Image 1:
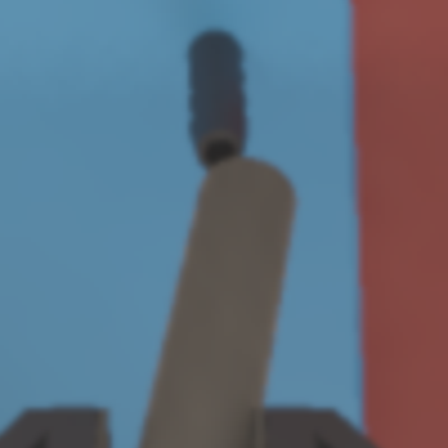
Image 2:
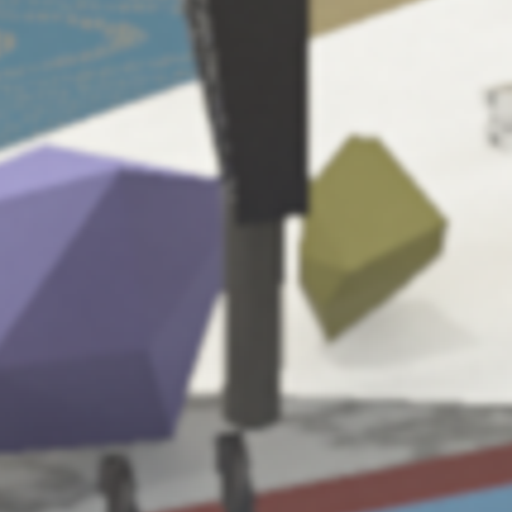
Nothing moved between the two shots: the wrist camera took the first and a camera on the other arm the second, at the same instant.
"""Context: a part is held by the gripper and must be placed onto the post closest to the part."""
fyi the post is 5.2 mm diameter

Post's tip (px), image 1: (220, 152)
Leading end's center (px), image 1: (247, 197)
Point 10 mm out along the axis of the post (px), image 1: (223, 208)
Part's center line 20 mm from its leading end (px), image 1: (217, 347)
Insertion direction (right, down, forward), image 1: [0.00, -0.59, 0.80]
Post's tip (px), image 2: (228, 435)
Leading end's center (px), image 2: (251, 418)
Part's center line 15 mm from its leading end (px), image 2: (253, 317)
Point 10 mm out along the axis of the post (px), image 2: (219, 366)
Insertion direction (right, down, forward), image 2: [0.12, 0.91, 0.39]
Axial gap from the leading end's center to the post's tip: 1.2 mm
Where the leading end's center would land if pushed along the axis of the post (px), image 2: (252, 426)
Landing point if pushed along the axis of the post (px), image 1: (247, 191)
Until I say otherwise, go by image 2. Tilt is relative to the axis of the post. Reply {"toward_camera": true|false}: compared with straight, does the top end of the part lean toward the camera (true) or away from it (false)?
{"toward_camera": true}
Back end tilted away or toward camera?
toward
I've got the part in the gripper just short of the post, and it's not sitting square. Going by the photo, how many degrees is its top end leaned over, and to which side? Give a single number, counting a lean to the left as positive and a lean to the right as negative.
-8°
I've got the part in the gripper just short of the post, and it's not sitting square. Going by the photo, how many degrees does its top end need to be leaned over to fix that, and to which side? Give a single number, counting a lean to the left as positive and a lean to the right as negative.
8°
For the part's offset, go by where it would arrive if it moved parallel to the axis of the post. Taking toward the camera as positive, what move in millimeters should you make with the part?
2.5 mm
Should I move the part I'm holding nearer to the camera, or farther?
I should move it nearer.
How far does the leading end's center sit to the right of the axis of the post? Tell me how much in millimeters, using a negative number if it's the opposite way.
3.3
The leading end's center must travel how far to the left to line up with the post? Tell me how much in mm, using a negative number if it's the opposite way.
3.3
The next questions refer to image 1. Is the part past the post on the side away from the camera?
Yes
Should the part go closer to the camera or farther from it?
Closer
